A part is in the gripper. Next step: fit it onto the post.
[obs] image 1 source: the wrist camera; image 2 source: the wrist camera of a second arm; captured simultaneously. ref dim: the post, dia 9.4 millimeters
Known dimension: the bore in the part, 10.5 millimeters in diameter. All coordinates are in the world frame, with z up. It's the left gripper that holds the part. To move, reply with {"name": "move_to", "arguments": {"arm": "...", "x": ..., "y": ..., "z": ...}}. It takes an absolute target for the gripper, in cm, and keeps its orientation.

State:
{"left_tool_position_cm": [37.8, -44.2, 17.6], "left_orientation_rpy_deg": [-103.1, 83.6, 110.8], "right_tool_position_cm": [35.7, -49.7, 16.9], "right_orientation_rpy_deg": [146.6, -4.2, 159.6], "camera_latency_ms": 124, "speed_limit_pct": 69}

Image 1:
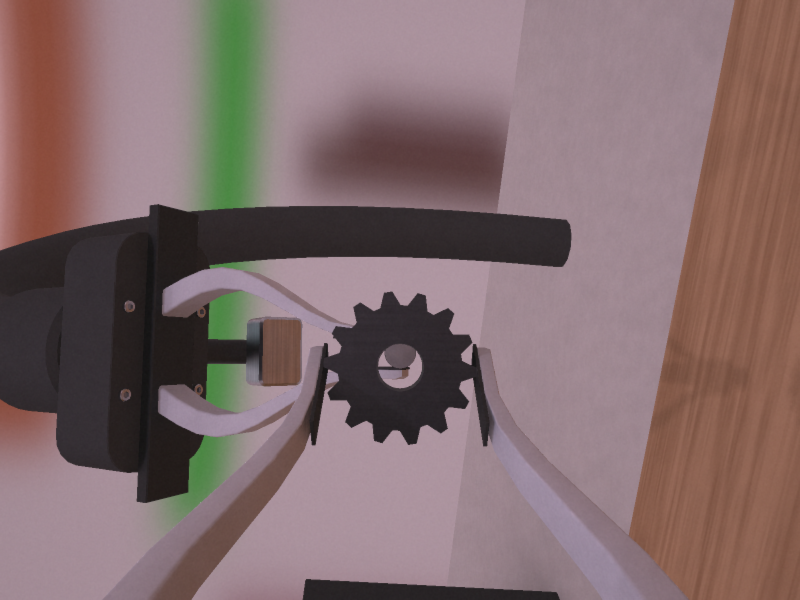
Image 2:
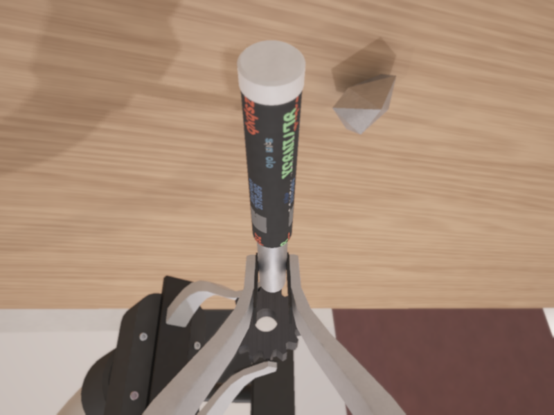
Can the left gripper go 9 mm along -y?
{"name": "move_to", "arguments": {"arm": "left", "x": 37.8, "y": -45.1, "z": 17.6}}
